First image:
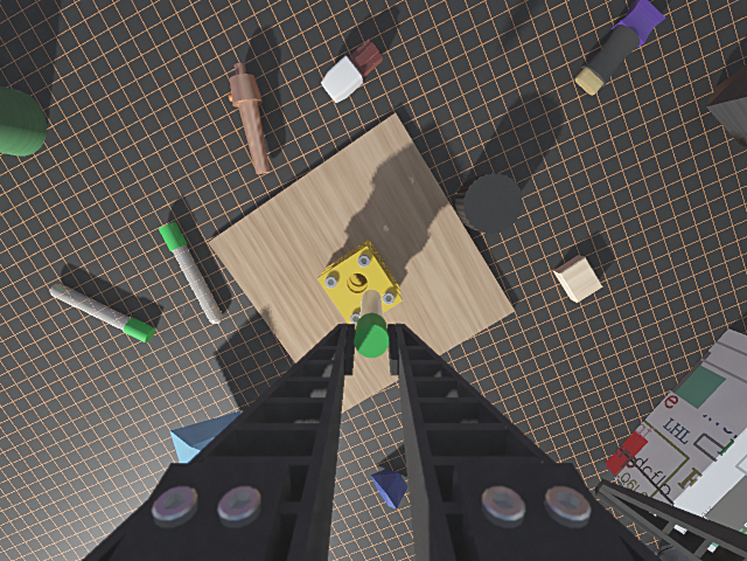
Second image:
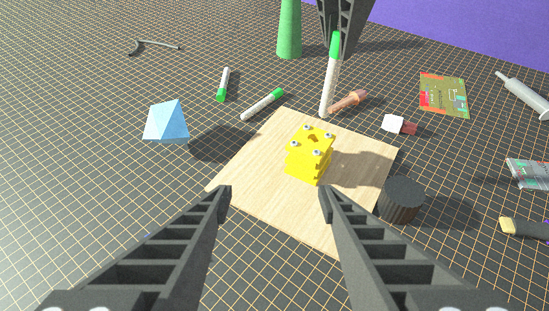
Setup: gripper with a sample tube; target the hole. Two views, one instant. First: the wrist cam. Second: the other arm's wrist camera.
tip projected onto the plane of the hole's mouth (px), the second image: (318, 144)
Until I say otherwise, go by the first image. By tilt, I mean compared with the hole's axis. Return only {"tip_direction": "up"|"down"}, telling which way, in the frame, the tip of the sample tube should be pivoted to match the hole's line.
{"tip_direction": "up"}
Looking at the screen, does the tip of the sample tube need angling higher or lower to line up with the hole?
Higher
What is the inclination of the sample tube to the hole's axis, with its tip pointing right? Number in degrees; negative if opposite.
-1
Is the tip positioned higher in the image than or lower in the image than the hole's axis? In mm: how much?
lower, 0.1 mm
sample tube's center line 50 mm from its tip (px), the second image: (336, 57)
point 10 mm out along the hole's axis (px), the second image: (315, 129)
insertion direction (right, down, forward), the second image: [-0.01, 0.69, 0.72]
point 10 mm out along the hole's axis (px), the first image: (356, 287)
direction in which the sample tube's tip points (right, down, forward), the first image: [0.00, -0.16, 0.99]
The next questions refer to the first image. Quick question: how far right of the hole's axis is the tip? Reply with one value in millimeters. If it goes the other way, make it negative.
8.2
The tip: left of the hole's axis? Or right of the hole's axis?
right
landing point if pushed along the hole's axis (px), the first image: (372, 283)
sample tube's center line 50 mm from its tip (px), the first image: (371, 326)
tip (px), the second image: (323, 116)
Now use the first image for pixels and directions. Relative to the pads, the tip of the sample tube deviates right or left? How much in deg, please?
0°
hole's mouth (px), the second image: (313, 138)
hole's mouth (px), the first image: (357, 283)
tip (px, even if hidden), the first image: (371, 297)
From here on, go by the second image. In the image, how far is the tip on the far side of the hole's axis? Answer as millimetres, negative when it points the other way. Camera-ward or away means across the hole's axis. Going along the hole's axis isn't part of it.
-6.6
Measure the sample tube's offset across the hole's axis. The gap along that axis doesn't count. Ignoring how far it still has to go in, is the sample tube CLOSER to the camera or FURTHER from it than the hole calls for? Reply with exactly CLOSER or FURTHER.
CLOSER
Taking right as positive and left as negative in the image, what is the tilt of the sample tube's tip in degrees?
-3°
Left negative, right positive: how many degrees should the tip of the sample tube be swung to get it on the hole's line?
3°
